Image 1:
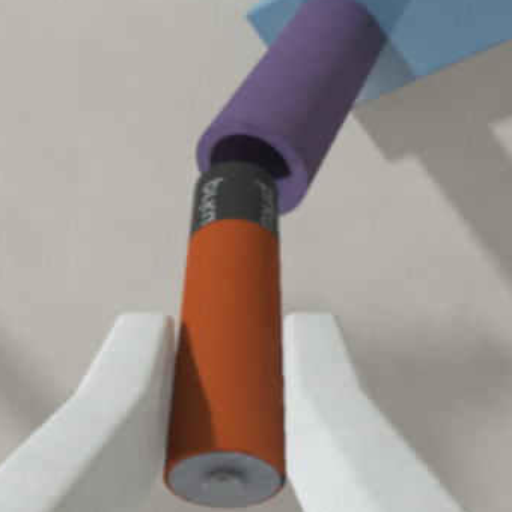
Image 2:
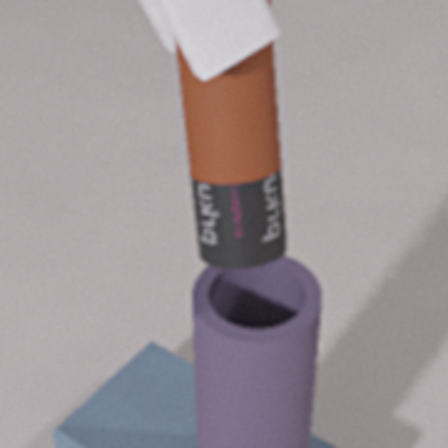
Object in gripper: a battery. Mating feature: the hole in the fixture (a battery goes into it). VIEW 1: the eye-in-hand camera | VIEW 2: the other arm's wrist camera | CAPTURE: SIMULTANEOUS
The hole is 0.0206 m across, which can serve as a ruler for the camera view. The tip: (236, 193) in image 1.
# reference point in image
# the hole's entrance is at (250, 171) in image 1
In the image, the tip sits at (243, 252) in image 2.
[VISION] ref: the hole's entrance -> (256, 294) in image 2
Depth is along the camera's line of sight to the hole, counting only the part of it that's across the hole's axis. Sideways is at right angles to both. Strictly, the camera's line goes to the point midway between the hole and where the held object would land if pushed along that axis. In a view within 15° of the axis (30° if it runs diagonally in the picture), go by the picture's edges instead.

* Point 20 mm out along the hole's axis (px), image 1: (214, 226)
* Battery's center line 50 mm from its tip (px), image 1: (228, 393)
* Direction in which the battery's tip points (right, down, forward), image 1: [0.00, -0.66, 0.76]
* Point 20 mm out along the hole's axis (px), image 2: (258, 222)
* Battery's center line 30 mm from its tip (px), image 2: (230, 107)
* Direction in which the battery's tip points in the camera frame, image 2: [0.11, 0.90, 0.43]
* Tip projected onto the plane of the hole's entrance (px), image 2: (242, 292)
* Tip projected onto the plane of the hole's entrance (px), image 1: (255, 163)

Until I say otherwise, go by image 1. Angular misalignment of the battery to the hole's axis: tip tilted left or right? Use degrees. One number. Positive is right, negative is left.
-19.3

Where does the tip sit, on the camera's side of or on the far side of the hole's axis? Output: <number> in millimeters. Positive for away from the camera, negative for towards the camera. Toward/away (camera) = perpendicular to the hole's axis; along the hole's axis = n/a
-3

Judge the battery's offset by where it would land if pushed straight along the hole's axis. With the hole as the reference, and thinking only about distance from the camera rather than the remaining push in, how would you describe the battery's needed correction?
Further from the camera
